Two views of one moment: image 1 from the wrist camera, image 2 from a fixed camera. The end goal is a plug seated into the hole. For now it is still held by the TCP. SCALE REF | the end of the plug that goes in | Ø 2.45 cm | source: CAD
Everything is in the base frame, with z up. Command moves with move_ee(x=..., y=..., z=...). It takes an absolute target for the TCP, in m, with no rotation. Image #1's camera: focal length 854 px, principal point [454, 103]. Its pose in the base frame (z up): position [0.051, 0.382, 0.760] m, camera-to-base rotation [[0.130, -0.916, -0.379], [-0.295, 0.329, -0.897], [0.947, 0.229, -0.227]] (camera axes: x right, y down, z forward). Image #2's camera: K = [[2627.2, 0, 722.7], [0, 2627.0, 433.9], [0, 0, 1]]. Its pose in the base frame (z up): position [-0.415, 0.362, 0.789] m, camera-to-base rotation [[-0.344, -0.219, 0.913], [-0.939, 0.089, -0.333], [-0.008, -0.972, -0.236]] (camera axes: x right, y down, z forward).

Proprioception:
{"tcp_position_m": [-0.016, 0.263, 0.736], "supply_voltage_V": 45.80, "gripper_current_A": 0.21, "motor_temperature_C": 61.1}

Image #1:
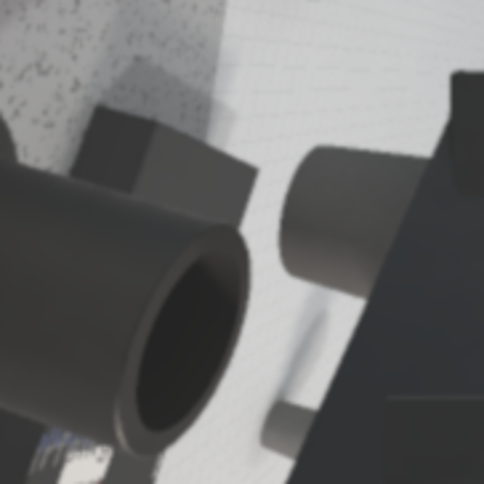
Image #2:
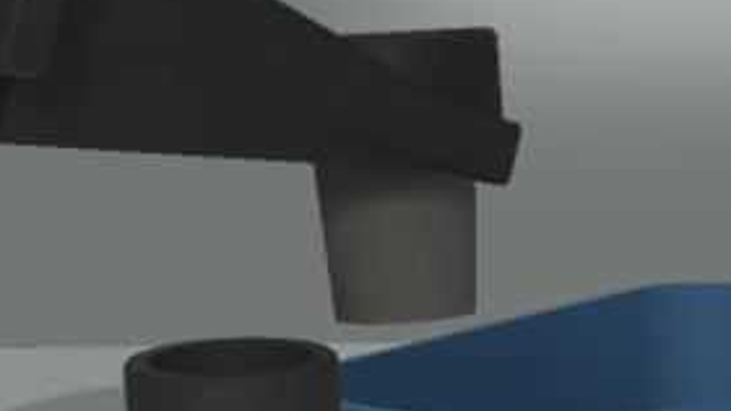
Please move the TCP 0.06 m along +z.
move_ee(x=-0.016, y=0.263, z=0.796)
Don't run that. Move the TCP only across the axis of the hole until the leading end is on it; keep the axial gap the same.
move_ee(x=-0.022, y=0.291, z=0.736)
